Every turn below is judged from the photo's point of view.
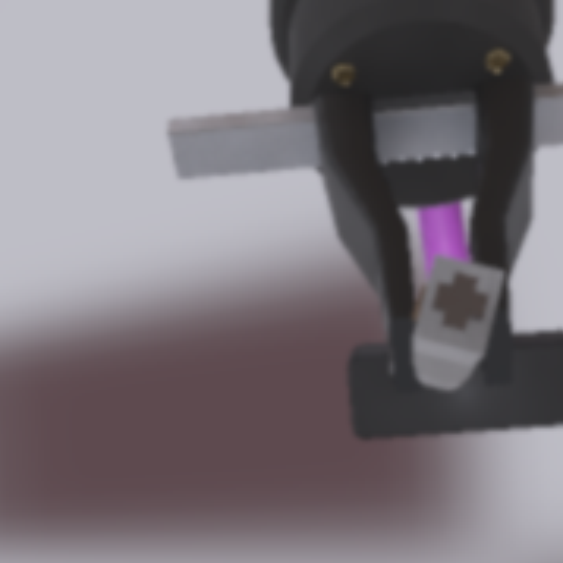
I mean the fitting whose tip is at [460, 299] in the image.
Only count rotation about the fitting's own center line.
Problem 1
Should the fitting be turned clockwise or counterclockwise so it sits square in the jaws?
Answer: Counterclockwise
